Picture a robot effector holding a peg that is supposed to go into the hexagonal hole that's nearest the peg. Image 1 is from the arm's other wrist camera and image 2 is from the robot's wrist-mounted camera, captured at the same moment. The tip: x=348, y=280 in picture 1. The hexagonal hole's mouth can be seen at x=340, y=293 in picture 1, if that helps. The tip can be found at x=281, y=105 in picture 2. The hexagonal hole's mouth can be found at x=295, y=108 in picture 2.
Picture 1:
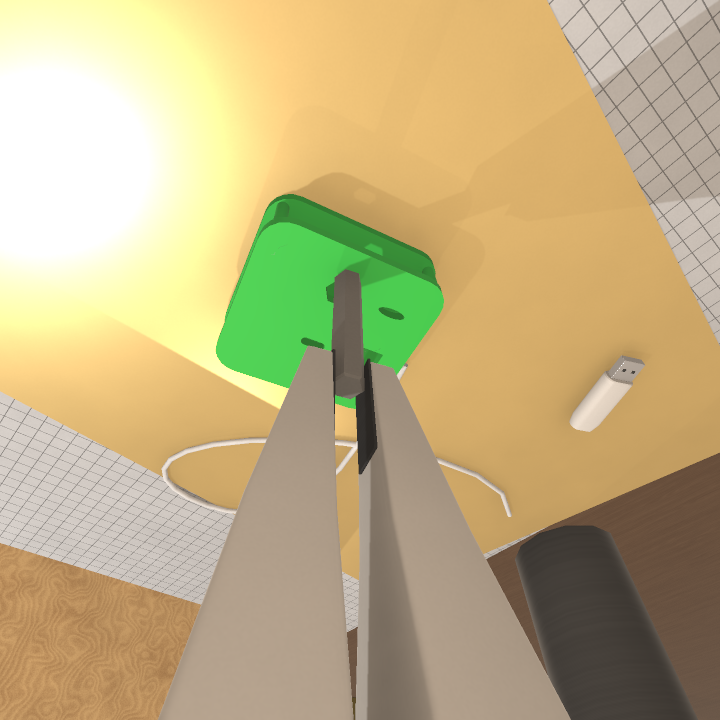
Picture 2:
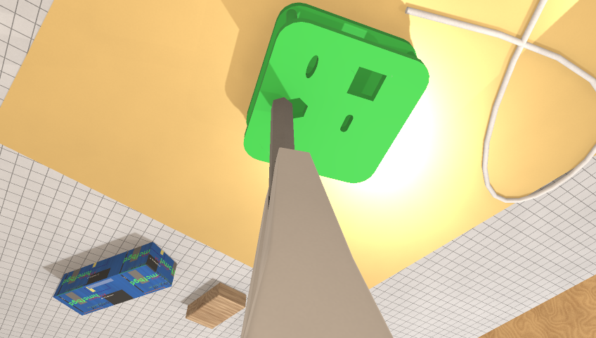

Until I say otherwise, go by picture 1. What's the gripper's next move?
Roll the peg 6 degrees clockwise, as seen from its rear end. Move the peg 3 mm to the left and 6 mm away from the viewer. Then guide it straight in.
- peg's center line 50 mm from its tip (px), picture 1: x=347, y=366
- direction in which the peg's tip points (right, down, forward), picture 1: [-0.02, -0.63, 0.77]
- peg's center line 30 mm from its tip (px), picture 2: x=281, y=144
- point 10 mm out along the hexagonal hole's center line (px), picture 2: x=296, y=119
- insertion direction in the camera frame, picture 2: [-0.04, -0.64, 0.77]
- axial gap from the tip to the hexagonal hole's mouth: 1 mm
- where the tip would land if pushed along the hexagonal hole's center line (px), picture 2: x=281, y=104
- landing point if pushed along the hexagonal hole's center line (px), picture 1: x=348, y=278
